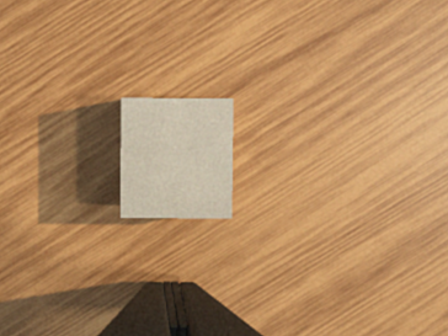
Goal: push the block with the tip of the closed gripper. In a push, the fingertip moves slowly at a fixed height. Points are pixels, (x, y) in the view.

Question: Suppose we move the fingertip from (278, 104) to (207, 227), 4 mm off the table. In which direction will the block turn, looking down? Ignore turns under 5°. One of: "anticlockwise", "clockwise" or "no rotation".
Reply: clockwise

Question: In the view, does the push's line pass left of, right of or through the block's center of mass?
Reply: Right of it

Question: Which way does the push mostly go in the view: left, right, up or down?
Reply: down
